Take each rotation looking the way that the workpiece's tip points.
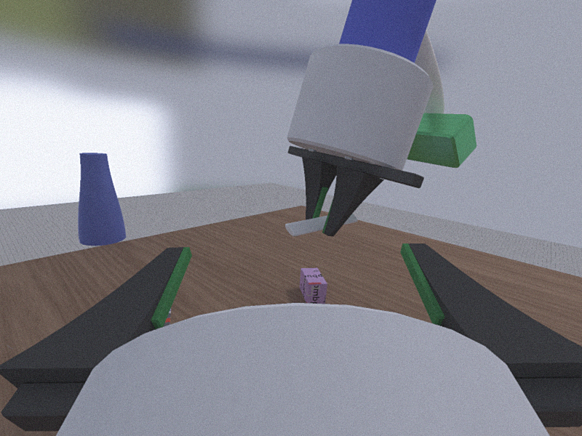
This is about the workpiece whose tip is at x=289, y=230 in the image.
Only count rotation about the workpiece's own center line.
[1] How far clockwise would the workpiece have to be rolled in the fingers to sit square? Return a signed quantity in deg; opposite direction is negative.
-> 17

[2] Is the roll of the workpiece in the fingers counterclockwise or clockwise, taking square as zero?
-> Counterclockwise
